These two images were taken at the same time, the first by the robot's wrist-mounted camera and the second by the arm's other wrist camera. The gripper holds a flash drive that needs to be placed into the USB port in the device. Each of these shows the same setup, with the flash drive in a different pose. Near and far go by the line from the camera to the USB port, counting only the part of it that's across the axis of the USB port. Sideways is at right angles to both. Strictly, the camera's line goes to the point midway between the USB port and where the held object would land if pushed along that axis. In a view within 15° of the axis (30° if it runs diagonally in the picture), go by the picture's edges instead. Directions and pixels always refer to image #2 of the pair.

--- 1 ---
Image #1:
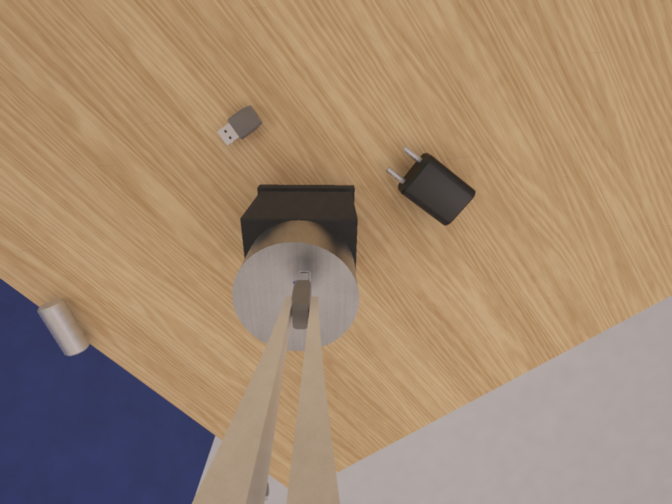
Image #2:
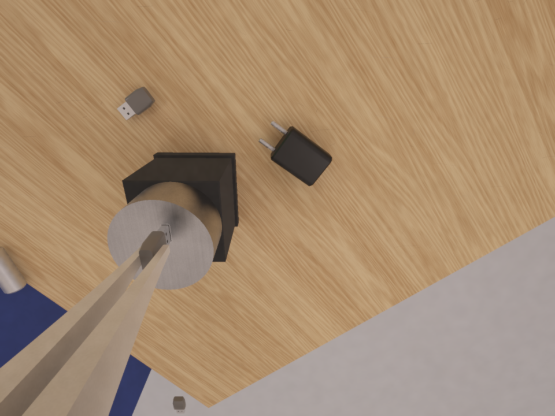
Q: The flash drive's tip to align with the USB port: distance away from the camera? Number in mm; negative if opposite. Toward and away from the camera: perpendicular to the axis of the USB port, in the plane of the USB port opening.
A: 0

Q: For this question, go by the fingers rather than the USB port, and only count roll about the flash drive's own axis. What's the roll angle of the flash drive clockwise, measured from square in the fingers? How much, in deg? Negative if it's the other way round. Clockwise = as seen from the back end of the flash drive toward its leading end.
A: 0

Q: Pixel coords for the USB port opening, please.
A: (166, 233)

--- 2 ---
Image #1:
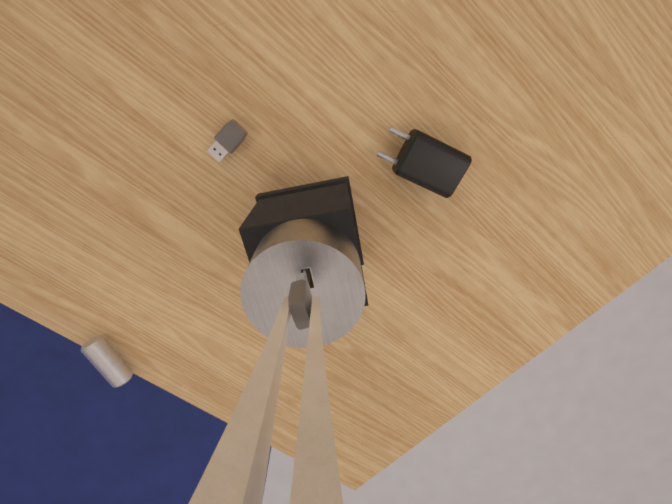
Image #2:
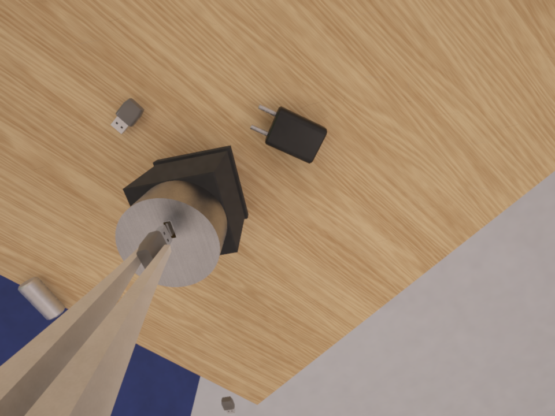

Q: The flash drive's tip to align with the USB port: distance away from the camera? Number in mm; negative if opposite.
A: -2

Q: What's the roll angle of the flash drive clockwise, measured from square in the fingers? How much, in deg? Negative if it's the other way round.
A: -17

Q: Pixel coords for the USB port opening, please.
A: (169, 230)

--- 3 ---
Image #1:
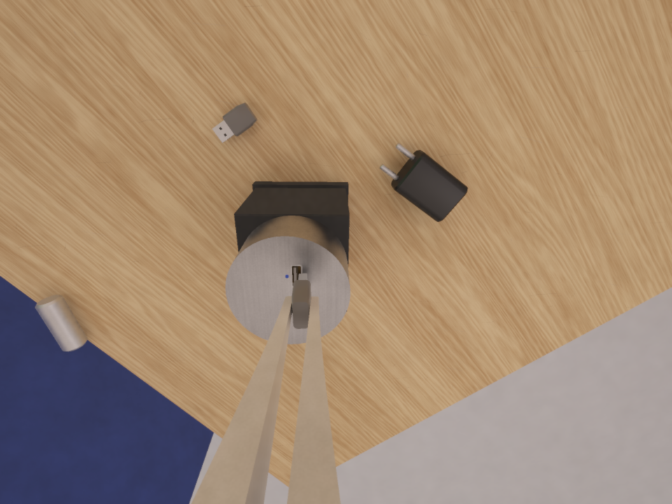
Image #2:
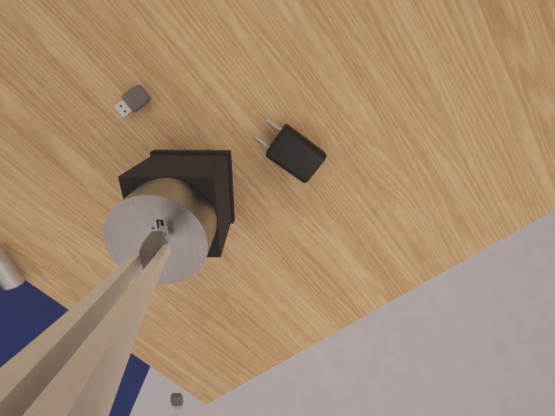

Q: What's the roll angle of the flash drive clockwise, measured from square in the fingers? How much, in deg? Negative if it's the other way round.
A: -1

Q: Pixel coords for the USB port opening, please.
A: (161, 228)

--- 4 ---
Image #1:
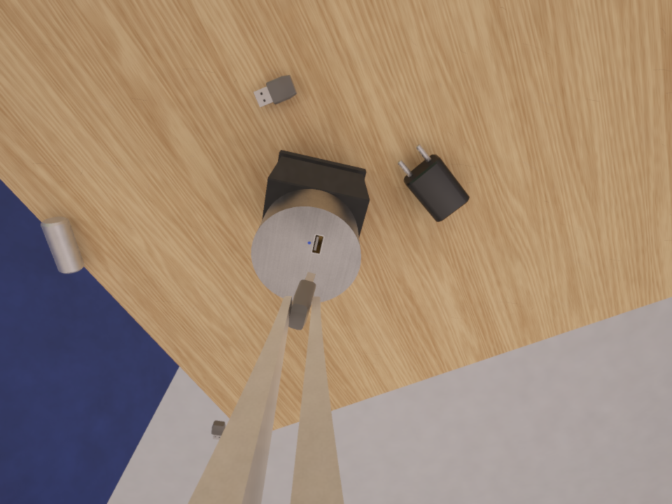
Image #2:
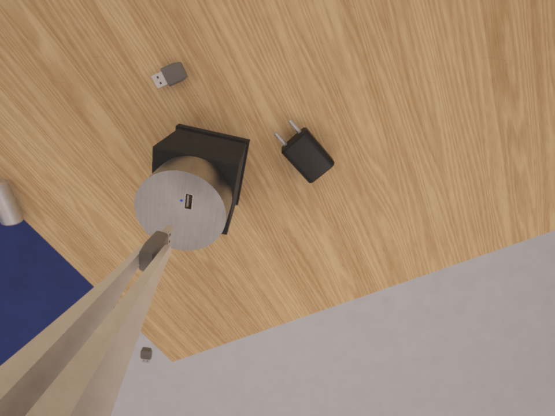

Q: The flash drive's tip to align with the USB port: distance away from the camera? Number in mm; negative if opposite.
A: -6

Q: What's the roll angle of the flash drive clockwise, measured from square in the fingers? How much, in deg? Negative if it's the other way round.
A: 14

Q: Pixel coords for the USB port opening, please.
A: (188, 201)

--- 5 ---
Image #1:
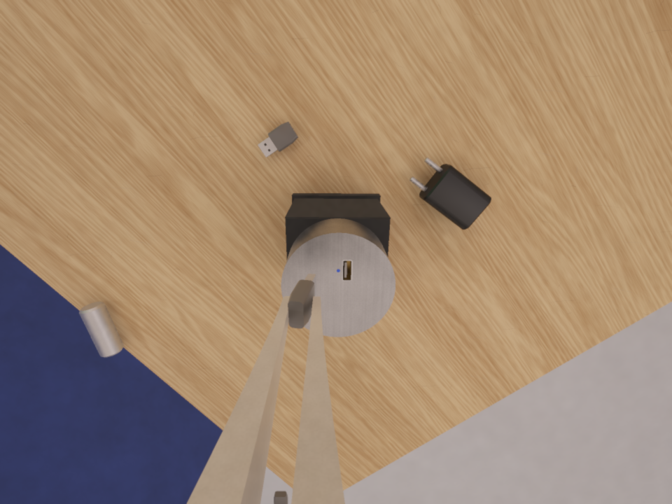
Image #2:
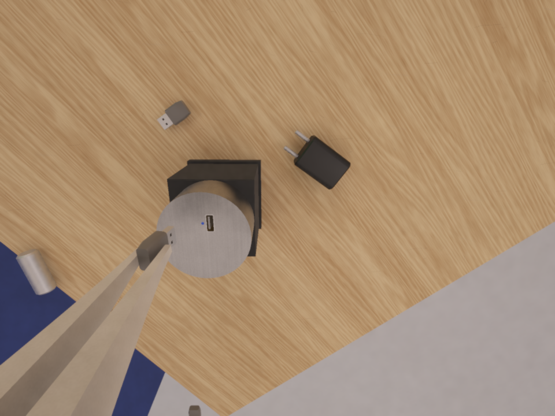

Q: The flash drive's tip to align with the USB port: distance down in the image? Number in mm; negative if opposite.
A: 1

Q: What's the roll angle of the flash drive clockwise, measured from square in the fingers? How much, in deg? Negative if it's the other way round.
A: 0

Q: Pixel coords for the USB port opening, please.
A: (210, 223)

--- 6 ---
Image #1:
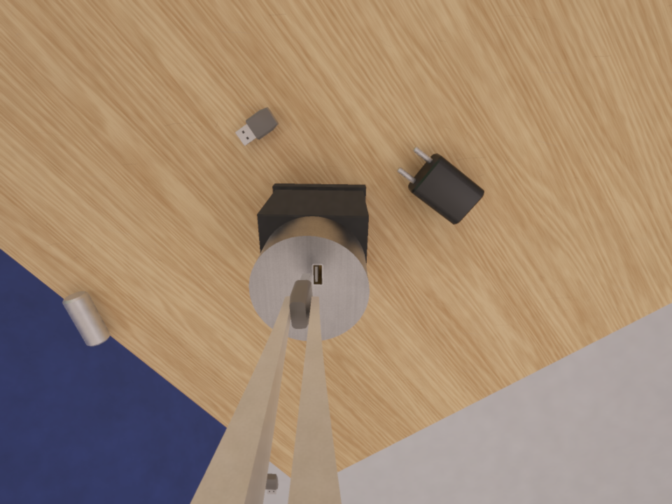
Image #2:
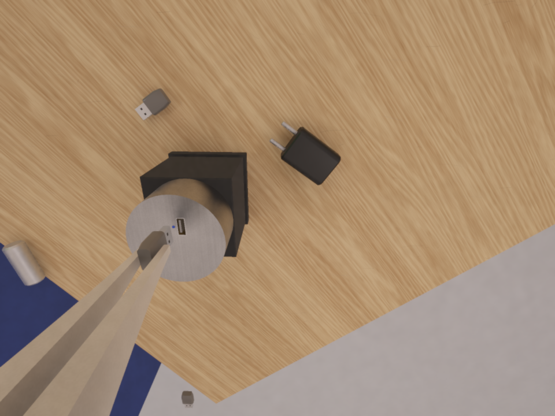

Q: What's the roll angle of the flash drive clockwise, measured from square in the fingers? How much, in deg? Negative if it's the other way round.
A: -4

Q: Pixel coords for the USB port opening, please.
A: (181, 226)
